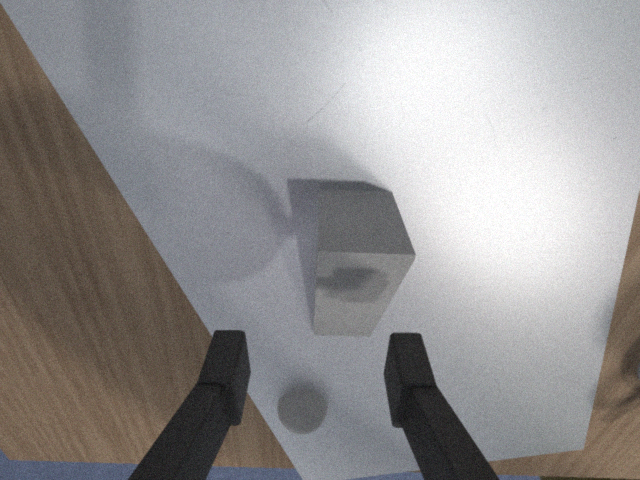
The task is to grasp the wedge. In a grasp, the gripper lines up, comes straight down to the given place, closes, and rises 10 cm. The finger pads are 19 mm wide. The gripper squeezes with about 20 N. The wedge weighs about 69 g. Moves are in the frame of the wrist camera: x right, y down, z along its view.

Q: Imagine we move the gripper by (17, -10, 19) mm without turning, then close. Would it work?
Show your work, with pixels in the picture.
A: Open fingertips: (302, 310) and (421, 312)
Their height above the table: 42 mm
Way in: clear.
Between the pads: nothing. They close 4 mm short of it.
Answer: No.
